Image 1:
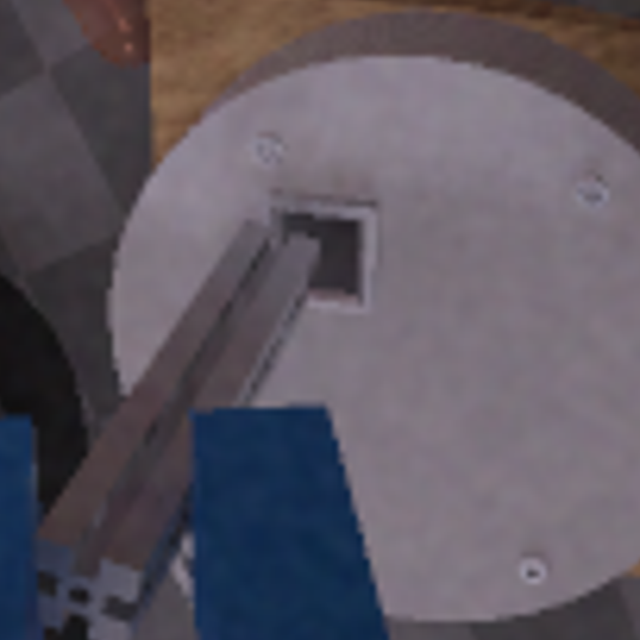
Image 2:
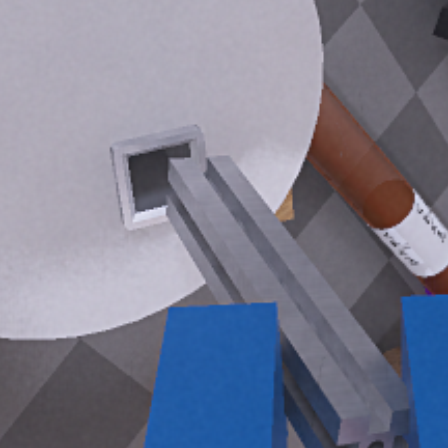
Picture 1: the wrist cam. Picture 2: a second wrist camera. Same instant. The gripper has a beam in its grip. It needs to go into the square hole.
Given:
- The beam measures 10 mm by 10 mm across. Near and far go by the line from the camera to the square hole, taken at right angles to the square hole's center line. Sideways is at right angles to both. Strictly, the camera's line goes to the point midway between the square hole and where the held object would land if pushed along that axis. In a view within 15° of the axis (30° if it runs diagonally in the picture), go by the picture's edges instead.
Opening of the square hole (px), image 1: [317, 256]
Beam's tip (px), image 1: [276, 263]
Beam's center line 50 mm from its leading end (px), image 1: [151, 476]
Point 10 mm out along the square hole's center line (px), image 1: [299, 289]
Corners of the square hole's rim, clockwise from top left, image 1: [278, 213], [359, 224], [355, 298], [276, 287]
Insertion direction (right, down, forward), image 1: [0.39, -0.55, 0.74]
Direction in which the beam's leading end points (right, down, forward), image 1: [0.39, -0.55, 0.74]
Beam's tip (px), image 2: [197, 185]
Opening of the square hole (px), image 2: [163, 180]
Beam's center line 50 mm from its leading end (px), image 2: [311, 353]
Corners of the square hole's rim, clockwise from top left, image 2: [128, 159], [191, 144], [198, 201], [137, 216]
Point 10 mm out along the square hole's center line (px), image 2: [180, 207]
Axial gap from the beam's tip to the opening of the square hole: 4.1 mm
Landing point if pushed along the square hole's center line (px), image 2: [190, 174]
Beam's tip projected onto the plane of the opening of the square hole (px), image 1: [283, 250]

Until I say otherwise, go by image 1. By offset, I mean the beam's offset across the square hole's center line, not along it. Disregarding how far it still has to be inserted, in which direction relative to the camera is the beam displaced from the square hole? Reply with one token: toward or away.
away

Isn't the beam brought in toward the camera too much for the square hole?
No

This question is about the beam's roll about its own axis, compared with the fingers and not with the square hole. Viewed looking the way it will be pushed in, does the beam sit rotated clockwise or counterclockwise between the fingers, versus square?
clockwise

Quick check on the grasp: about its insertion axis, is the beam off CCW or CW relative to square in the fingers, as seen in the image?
CW

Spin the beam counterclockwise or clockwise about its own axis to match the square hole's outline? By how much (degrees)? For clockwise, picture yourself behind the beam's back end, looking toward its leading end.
Counterclockwise, 10°

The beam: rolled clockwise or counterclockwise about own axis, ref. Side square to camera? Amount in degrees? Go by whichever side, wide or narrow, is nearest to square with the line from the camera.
Counterclockwise, 16°

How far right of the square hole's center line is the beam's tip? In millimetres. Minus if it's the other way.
-4.2

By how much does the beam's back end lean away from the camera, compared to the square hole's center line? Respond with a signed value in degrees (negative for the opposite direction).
0
